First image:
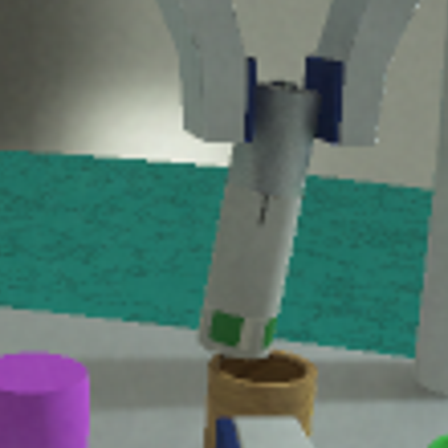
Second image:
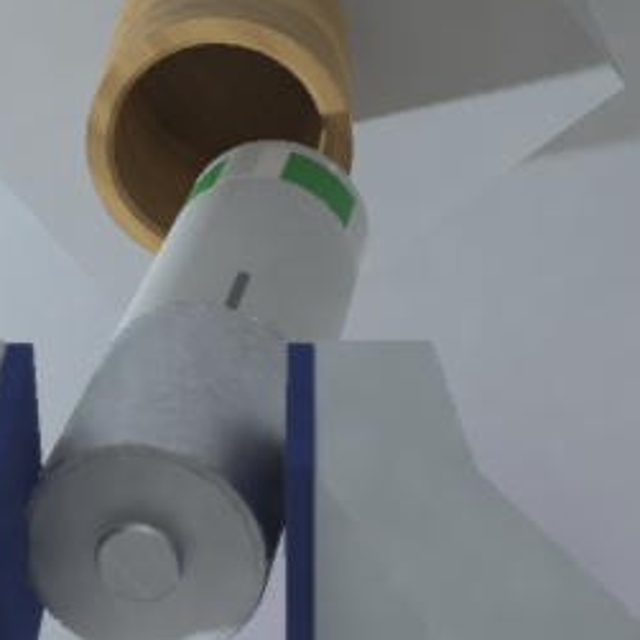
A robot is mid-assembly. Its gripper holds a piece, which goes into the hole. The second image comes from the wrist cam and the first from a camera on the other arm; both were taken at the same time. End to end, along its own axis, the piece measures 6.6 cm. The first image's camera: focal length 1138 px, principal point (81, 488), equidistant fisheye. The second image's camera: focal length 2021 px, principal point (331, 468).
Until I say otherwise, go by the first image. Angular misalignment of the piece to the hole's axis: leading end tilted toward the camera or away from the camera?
Toward
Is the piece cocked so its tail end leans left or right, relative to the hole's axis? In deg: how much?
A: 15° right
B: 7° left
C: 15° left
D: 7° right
D
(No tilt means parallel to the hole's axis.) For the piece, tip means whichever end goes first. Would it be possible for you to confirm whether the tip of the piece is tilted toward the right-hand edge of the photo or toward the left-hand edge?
It is tilted toward the left-hand edge.
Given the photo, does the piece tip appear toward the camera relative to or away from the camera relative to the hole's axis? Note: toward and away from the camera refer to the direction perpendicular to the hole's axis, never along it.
Away
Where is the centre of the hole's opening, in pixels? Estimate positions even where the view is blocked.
(262, 366)
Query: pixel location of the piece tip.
(232, 347)
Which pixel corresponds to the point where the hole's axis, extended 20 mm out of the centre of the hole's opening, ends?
(268, 287)
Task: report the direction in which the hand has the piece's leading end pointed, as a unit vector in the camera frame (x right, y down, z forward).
[-0.14, 0.89, 0.43]
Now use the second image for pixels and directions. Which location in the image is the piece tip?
(277, 226)
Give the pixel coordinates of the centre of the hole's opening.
(219, 149)
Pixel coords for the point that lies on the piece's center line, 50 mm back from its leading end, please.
(181, 459)
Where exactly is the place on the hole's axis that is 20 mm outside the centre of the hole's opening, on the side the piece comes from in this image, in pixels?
(210, 222)
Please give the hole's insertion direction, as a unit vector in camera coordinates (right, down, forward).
[-0.01, -0.47, 0.88]
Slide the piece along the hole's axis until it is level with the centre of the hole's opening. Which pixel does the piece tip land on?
(278, 218)
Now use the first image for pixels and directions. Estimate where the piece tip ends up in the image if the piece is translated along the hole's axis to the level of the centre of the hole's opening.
(232, 356)
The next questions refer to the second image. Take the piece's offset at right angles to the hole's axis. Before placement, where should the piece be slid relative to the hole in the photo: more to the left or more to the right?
It should be slid more to the left.
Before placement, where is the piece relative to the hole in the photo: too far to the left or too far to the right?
It's too far to the right.
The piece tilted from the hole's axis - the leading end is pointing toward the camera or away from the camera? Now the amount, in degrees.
Toward, 1°
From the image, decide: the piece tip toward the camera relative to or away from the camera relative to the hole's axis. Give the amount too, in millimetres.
Away, 7 mm
